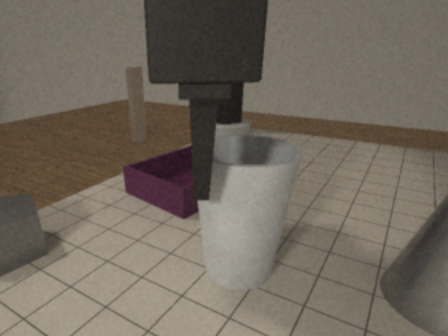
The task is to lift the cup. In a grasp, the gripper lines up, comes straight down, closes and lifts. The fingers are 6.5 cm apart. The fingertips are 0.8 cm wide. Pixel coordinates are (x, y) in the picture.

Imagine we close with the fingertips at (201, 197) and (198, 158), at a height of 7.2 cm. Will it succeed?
No.
